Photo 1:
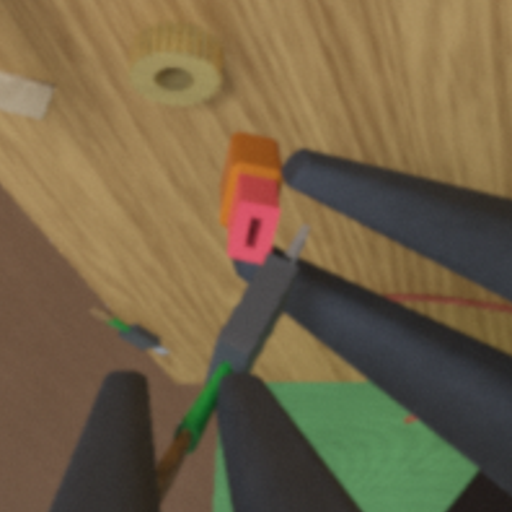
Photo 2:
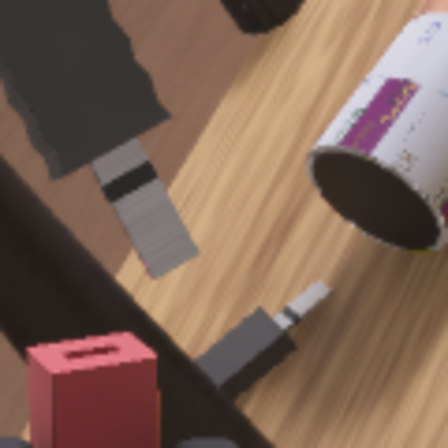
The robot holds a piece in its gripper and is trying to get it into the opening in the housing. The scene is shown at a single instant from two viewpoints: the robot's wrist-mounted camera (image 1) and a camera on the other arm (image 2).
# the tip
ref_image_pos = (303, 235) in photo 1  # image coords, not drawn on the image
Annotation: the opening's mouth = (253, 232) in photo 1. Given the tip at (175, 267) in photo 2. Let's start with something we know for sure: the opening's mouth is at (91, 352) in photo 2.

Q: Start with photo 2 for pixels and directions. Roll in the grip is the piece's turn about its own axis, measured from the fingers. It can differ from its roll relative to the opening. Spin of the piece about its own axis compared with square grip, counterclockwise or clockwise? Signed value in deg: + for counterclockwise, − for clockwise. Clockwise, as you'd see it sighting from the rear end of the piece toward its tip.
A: -5
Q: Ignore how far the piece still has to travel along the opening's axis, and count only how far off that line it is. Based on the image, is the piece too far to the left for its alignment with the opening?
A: No
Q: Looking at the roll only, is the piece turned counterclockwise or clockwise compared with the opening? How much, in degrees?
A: clockwise, 3 degrees
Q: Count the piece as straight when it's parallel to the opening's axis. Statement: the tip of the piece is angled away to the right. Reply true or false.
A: true
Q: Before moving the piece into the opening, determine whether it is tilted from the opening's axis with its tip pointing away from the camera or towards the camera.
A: towards
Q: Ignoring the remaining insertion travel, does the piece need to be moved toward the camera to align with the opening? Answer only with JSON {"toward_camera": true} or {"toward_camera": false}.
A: {"toward_camera": false}
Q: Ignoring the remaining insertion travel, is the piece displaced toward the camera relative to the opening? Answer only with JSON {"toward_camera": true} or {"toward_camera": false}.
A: {"toward_camera": true}
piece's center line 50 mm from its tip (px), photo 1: (179, 450)
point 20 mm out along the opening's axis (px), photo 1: (256, 282)
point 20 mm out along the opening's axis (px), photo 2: (88, 166)
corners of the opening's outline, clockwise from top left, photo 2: (60, 353), (114, 344), (123, 351), (68, 359)
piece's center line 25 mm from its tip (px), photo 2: (55, 47)
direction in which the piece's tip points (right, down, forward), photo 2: [0.48, 0.88, -0.03]
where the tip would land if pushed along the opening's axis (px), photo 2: (176, 367)
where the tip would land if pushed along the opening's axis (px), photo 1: (299, 211)
